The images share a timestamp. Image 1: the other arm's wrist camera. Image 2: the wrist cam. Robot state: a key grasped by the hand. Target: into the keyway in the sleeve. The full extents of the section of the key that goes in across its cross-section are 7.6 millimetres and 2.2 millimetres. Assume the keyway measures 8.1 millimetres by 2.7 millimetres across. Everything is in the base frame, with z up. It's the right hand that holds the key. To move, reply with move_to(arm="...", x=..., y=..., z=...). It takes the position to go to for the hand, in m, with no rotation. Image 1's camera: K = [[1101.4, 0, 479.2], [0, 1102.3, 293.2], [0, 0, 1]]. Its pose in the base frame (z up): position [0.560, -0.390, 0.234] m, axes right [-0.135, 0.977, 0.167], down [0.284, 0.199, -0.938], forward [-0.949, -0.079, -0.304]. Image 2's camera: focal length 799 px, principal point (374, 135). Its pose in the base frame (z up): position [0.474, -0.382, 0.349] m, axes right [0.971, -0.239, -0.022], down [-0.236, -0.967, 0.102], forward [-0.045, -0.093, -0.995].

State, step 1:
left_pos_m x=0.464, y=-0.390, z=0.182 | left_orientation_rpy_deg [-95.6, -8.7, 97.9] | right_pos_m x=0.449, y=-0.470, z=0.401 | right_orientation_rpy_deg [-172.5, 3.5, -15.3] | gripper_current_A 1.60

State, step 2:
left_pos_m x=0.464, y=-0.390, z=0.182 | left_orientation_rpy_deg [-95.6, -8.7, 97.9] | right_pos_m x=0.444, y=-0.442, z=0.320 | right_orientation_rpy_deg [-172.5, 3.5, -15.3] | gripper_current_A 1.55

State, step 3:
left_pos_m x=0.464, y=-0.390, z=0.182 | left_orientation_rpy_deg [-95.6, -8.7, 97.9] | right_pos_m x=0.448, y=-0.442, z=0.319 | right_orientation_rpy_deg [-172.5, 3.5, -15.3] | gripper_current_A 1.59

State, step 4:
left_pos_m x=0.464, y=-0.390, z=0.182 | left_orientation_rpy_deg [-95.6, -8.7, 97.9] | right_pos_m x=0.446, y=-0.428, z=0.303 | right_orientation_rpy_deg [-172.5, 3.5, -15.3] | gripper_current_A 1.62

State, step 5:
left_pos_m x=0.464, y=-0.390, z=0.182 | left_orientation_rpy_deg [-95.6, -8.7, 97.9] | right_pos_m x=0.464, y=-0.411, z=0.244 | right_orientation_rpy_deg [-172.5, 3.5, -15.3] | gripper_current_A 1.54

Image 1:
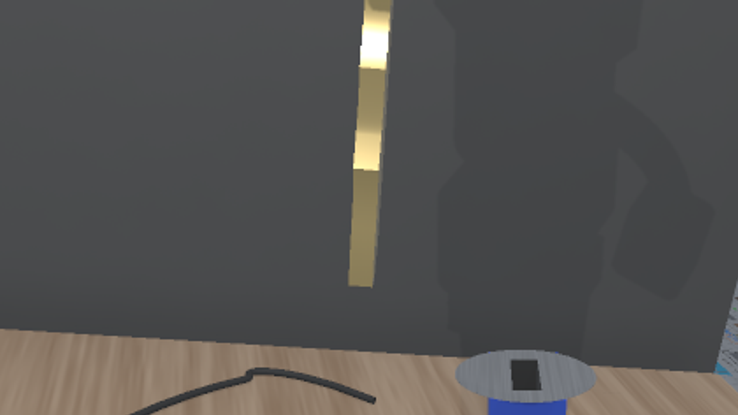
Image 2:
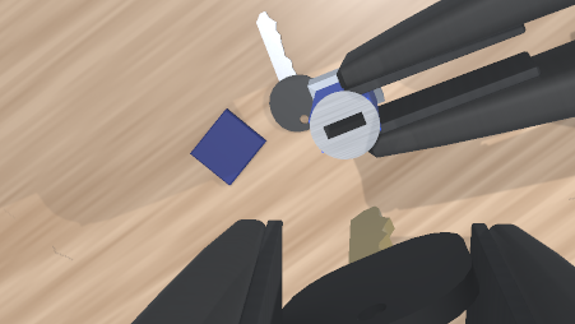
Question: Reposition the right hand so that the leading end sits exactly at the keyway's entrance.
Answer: move_to(arm="right", x=0.463, y=-0.394, z=0.238)
